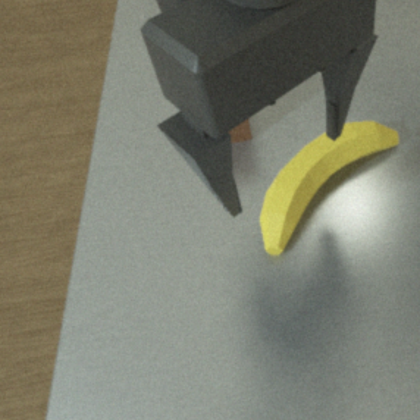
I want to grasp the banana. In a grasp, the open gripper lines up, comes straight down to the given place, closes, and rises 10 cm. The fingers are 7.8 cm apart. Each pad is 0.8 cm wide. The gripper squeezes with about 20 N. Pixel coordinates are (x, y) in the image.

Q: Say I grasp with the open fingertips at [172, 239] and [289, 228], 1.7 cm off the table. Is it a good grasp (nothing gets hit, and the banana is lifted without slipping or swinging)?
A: No
